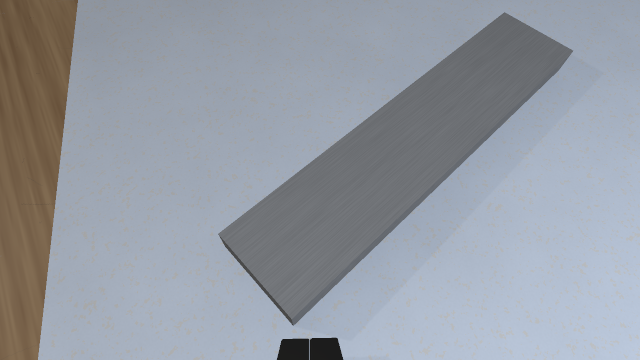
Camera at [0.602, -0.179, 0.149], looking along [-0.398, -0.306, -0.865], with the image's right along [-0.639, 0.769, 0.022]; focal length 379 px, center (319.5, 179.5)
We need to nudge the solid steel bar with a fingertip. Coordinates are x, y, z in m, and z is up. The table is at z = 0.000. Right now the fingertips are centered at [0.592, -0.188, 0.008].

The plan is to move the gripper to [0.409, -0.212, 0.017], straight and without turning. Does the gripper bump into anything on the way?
Yes.

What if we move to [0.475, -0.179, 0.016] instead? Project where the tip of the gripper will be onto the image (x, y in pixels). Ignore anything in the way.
[497, 141]

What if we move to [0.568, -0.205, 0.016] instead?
[315, 261]

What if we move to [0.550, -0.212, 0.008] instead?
[330, 225]
